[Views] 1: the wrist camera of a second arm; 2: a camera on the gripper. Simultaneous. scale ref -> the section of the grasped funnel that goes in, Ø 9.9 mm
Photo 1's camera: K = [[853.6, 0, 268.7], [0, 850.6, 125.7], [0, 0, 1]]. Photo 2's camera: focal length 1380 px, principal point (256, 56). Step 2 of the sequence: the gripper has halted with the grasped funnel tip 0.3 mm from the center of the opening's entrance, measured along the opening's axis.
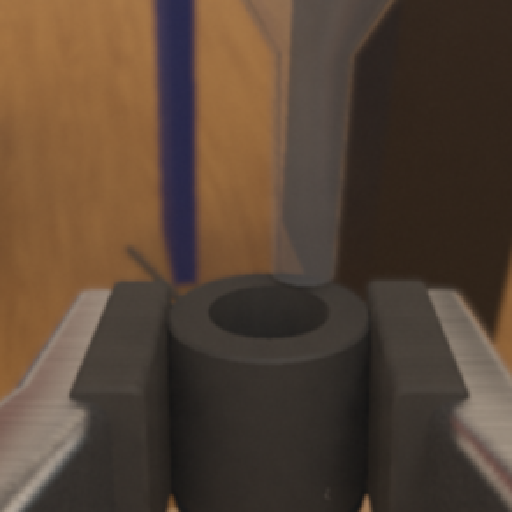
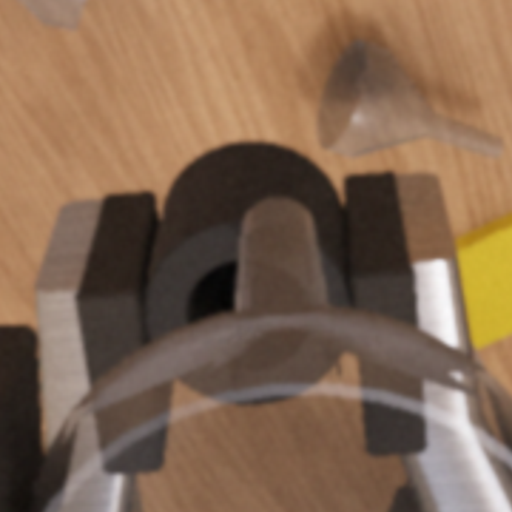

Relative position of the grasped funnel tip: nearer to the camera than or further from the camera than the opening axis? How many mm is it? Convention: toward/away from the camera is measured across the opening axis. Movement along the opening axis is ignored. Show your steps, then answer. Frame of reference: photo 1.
Photo 1: tip at (302, 273), opening at (269, 310)
Photo 2: tip at (277, 230), opening at (248, 316)
Let g be the gap along the axis, d the offset away from photo 1's camera, and s the offset to the right in photo 1
s ≈ 4.1 mm
In photo 1 it looks 4.6 mm out along the axis: 0.91 g + 0.42 d - 0.01 s = 4.6
In photo 2 it looks -9.3 mm out along the axis: 0.49 g - 0.86 d - 0.11 s = -9.3
Solving: g = 0.3 mm, d = 10.4 mm
Answer: Further, 10.4 mm

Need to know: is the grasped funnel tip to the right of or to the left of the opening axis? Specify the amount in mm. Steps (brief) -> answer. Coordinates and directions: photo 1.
Tip at (302, 273), opening at (269, 310)
Gap along the axis ≈ 0.3 mm
Pushed straight in, it lands at (302, 275)
Its miss has a component of 33.5 px to the right
Scale that way ≈ 8.21 px/mm
Offset = 33.5 / 8.21 = 4.1 mm
Answer: Right, 4.1 mm

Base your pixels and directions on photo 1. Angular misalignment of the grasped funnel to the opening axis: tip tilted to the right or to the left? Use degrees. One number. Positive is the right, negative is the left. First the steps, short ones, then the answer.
Tip at (302, 273)
30 mm back along its center line: (313, 40)
If it were straight, that would be at (305, 40)
The difference has a component of 8.2 px to the right
At about 8.35 px/mm, that's 8.2 / 8.35 = 1.0 mm
Its tail end leans asin(1.0 / 30) = 2° that way, so its tip points to the left
Answer: -2
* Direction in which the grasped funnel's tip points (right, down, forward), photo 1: [-0.03, 0.97, 0.22]
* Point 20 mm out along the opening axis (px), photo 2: (242, 417)
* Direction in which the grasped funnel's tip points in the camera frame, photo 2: [-0.01, -0.32, 0.95]
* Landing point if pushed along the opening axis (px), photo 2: (277, 229)
